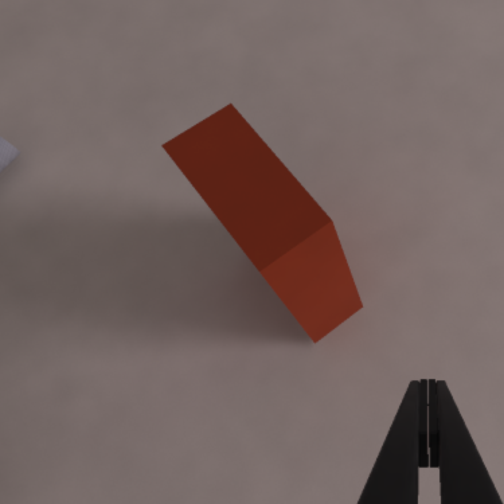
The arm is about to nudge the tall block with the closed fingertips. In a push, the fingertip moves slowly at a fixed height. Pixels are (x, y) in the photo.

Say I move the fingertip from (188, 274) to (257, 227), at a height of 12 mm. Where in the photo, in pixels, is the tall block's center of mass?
(278, 239)

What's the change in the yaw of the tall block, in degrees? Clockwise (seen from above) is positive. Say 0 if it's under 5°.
22
